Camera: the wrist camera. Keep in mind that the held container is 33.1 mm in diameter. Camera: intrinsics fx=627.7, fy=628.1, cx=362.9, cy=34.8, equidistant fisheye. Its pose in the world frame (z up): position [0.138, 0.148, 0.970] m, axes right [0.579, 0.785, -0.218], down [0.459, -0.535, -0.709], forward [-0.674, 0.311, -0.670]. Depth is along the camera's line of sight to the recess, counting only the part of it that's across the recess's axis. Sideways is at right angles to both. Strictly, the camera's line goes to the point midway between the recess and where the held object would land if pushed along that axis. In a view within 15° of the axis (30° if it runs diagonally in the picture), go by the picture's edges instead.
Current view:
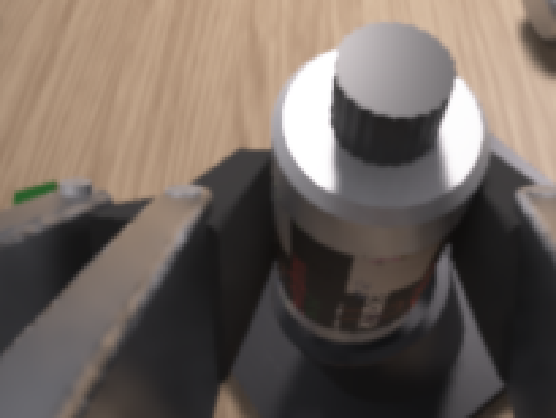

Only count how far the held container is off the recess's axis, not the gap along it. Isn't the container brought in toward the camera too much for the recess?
Yes
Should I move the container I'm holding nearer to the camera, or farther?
I should move it farther.
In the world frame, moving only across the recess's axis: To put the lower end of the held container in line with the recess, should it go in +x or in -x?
-x
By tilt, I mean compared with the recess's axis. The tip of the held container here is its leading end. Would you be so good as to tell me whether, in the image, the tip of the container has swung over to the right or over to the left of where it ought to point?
It has swung 14° over to the left.
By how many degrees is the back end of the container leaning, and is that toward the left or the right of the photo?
14°, toward the right.
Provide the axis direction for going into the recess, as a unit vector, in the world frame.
[0.00, 0.00, -1.00]
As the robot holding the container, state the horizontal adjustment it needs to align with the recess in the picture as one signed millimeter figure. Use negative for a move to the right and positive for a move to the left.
-1.5 mm
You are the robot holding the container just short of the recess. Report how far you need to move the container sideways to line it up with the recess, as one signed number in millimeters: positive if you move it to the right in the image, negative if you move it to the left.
+1.5 mm
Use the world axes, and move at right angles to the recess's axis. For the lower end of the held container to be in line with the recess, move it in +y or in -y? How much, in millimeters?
1.8 mm +y
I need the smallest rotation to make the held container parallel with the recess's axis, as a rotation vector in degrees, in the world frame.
[13, -14, 0]
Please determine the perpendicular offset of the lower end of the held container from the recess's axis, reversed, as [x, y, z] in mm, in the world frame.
[-1.3, 1.8, 0.0]
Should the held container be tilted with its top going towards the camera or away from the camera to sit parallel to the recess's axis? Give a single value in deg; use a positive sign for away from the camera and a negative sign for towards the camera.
12
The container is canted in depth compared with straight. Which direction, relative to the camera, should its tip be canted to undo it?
Toward the camera
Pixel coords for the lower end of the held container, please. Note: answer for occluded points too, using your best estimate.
(349, 276)
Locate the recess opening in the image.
(358, 279)
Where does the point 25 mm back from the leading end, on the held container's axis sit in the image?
(359, 232)
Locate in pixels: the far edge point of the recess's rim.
(325, 223)
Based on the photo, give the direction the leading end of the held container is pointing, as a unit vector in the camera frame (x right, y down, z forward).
[-0.10, 0.68, 0.73]
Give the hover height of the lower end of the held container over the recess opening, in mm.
6.3
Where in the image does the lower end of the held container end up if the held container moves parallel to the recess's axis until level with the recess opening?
(355, 287)
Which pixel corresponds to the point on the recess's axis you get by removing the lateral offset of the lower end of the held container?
(352, 268)
